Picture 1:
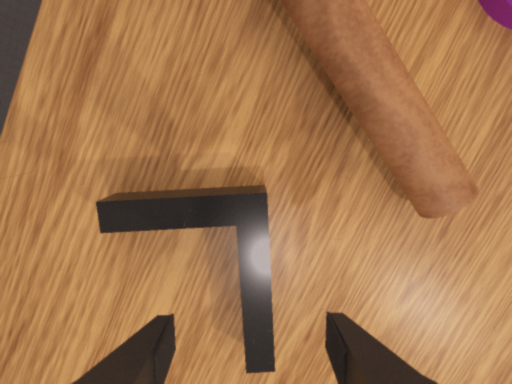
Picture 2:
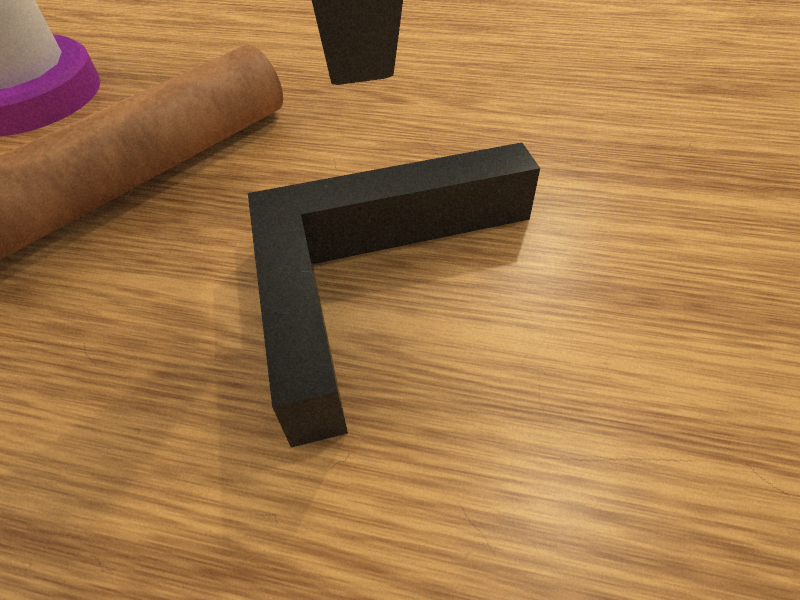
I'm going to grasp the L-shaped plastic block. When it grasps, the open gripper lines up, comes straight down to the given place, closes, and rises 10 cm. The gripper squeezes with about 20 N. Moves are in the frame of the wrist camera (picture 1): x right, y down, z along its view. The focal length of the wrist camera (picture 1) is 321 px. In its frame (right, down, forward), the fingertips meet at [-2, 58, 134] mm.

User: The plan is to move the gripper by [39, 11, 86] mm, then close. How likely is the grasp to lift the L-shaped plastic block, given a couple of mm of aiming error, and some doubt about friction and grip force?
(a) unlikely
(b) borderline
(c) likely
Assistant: a

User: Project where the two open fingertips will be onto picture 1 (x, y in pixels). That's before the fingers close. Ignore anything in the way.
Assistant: [263, 292] and [354, 291]
